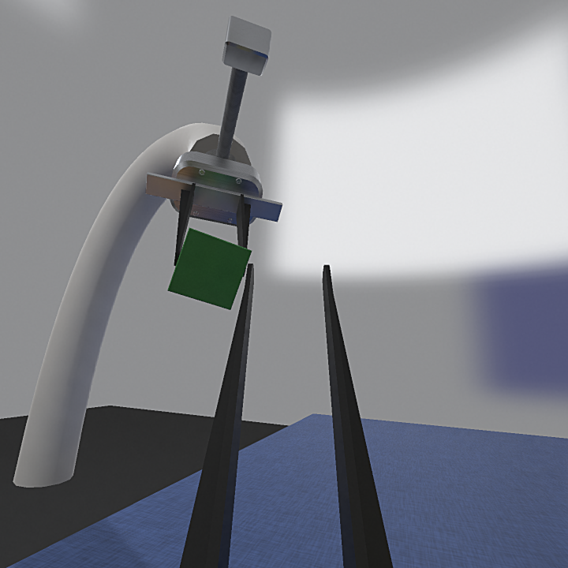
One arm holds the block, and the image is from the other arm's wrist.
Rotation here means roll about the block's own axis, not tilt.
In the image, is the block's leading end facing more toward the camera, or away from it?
Toward
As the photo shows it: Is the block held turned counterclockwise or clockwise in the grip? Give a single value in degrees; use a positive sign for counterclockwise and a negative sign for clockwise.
-9.6
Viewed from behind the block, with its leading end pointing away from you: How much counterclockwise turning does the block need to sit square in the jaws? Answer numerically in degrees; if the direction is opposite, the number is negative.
-9.6
